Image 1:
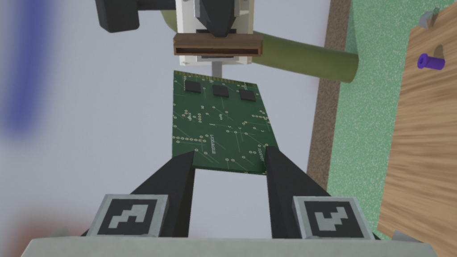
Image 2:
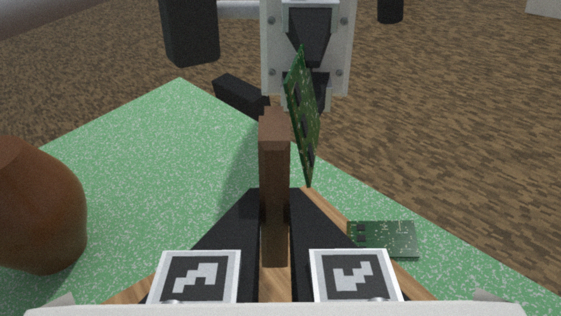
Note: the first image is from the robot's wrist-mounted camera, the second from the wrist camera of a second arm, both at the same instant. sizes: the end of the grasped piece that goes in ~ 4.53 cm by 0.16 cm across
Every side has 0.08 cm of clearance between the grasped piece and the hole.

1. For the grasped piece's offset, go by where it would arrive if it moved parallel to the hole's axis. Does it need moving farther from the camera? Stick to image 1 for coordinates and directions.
No.

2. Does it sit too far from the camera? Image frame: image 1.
Yes.

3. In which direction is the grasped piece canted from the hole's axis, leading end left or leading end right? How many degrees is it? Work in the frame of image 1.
Left, 10 degrees

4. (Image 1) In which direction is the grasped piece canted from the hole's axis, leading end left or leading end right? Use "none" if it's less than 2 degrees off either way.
Left

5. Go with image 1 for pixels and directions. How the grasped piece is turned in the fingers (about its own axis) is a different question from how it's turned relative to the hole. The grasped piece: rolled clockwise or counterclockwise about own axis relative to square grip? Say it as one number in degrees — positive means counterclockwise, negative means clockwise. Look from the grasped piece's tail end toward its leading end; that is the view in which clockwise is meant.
-14

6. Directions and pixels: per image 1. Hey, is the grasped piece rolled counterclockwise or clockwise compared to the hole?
Clockwise

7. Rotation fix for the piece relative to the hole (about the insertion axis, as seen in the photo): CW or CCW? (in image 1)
CCW

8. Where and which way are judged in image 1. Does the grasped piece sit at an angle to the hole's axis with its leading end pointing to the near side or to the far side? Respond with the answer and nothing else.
Near side
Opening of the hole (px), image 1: [217, 51]
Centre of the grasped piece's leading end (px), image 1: [216, 78]
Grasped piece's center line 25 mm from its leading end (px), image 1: [220, 105]
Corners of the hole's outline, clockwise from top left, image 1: [175, 47], [258, 48], [258, 54], [176, 53]
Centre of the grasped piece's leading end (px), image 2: [297, 139]
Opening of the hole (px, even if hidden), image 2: [274, 167]
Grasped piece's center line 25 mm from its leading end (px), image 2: [303, 115]
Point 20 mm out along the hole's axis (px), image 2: [273, 136]
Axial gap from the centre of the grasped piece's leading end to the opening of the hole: 18.8 mm
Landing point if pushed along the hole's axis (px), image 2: [300, 168]
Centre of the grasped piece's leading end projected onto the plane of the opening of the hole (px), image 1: [218, 66]
